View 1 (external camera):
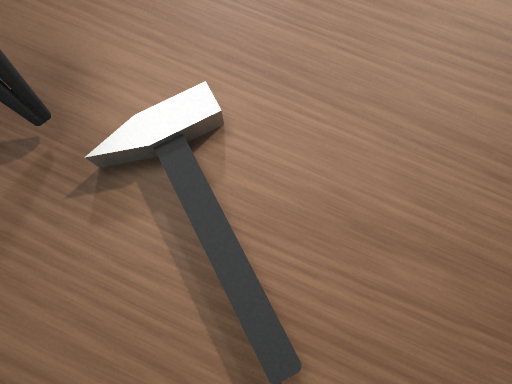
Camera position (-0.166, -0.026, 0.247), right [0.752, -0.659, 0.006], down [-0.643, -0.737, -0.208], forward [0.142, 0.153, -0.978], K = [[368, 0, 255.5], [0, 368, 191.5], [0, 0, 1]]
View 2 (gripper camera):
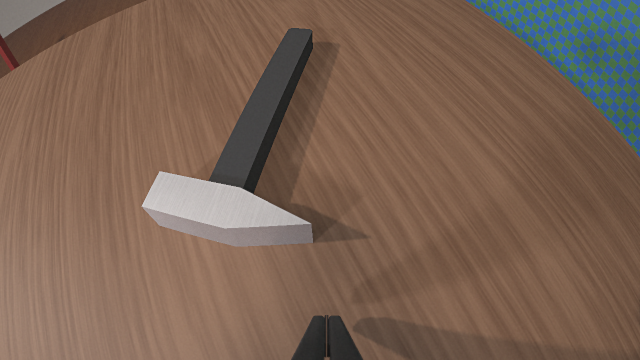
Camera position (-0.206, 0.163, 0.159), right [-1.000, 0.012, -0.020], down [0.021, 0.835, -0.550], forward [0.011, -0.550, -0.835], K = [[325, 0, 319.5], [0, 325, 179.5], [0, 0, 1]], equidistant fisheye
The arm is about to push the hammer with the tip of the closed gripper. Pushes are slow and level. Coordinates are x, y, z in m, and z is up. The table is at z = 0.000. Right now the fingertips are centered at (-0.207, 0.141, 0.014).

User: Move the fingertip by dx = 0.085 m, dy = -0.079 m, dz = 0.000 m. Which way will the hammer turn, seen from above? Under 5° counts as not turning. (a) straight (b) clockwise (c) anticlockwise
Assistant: b

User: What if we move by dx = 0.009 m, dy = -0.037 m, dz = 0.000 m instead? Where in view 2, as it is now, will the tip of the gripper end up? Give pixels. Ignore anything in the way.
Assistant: (307, 245)

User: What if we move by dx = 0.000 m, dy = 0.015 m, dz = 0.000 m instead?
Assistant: (327, 354)
